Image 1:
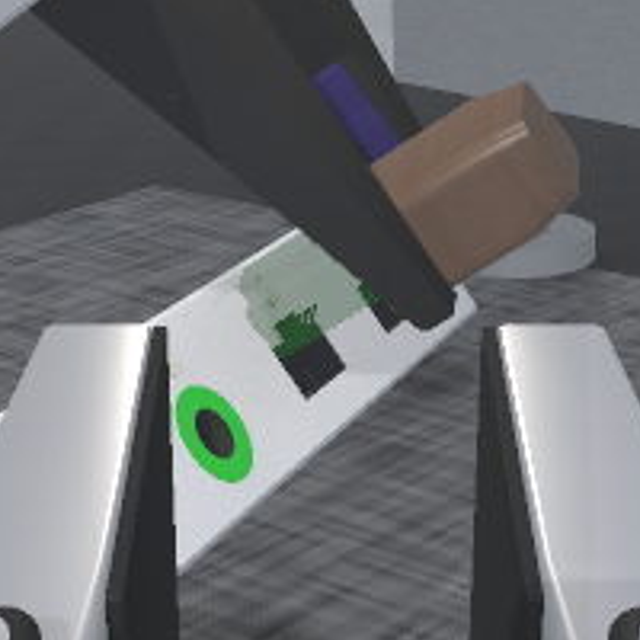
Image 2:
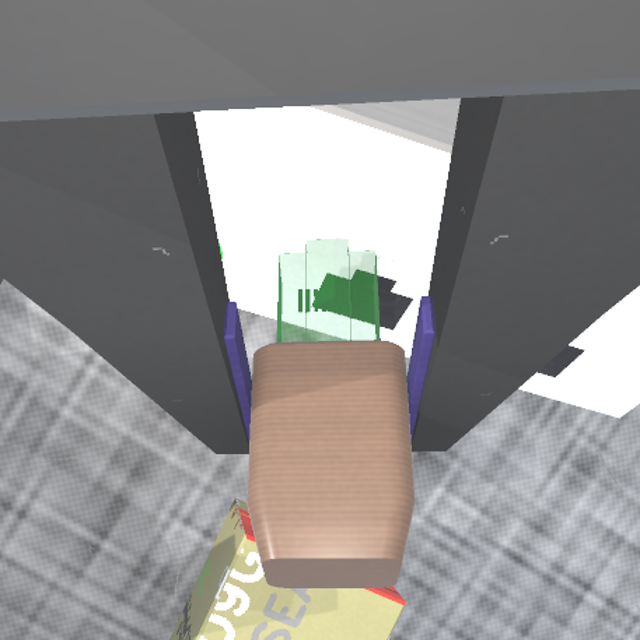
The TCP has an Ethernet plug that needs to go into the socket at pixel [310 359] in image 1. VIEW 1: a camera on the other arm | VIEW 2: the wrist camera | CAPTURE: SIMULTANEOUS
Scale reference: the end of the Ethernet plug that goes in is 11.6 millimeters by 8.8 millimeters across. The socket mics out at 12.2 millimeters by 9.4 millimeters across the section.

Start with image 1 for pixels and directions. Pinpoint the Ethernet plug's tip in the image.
[269, 314]

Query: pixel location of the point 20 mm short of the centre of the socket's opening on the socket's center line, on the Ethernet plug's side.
[437, 277]

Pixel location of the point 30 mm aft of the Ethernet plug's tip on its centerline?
[483, 179]

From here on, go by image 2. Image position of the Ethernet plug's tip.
[327, 268]

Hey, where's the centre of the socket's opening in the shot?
[361, 302]

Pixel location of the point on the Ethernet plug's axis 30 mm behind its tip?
[330, 492]

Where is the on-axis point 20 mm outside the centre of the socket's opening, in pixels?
[345, 427]

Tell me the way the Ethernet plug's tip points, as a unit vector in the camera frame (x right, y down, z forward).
[0.02, -0.90, 0.43]

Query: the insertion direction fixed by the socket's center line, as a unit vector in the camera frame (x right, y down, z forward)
[0.16, -0.86, 0.48]

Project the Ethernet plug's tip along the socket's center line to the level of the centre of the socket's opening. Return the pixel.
[330, 252]

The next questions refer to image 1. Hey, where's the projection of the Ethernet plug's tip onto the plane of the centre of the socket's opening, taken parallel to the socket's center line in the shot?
[251, 326]

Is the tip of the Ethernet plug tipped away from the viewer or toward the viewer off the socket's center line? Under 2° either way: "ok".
Toward

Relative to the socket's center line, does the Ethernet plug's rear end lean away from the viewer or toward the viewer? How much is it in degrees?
Away, 8.2°

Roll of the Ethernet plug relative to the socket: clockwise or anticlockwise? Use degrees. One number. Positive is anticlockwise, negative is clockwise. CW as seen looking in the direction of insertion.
18.2

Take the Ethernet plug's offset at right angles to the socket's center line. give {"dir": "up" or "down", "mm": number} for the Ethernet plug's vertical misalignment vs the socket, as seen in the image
{"dir": "up", "mm": 7.0}

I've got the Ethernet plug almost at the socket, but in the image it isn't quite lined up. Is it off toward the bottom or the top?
top

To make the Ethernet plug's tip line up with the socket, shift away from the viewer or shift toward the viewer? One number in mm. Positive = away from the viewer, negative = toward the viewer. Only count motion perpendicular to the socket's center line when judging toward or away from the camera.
7.1

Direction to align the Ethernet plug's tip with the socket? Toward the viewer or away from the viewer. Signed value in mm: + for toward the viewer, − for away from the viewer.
-7.1
